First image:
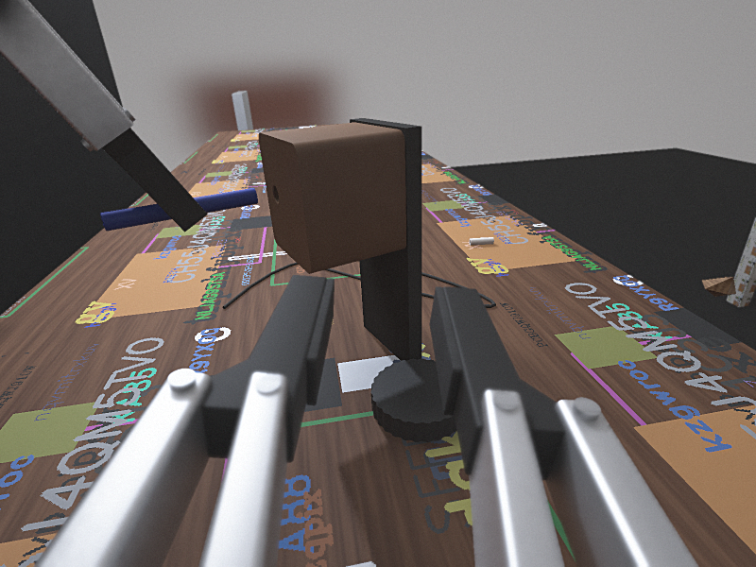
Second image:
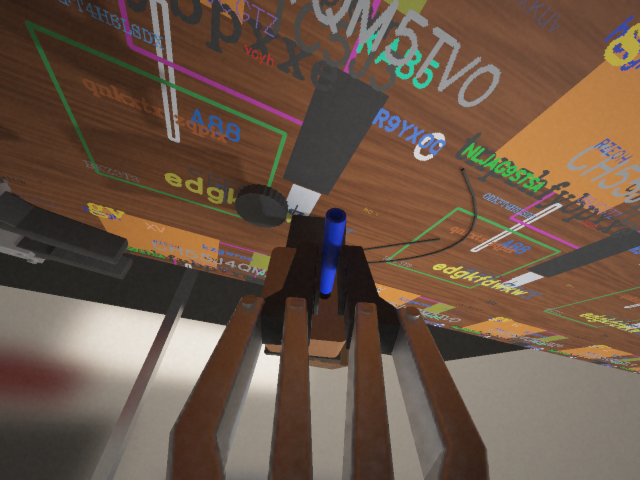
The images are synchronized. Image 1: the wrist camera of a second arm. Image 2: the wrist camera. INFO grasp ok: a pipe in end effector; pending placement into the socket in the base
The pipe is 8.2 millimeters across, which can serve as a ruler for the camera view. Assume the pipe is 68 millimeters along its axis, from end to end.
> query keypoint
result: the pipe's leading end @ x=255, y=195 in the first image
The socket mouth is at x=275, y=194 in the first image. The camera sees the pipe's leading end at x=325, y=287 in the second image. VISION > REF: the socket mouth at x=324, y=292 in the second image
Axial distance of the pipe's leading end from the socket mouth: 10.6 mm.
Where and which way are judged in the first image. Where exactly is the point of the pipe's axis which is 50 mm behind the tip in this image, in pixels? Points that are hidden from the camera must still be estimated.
x=148, y=214

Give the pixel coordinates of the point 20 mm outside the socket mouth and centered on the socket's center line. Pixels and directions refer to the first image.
x=237, y=201

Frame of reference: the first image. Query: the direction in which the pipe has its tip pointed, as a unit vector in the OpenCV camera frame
[0.86, -0.26, 0.43]

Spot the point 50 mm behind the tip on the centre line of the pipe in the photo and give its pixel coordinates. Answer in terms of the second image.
x=332, y=242

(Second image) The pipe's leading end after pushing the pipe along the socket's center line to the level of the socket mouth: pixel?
x=324, y=294

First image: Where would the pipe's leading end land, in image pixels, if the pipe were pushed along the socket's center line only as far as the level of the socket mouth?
x=275, y=192

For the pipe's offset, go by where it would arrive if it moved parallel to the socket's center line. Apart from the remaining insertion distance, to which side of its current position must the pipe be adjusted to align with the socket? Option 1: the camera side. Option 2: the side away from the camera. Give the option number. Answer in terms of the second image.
2

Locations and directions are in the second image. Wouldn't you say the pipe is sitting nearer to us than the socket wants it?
Yes

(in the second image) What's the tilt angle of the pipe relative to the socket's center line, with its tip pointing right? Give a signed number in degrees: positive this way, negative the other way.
0
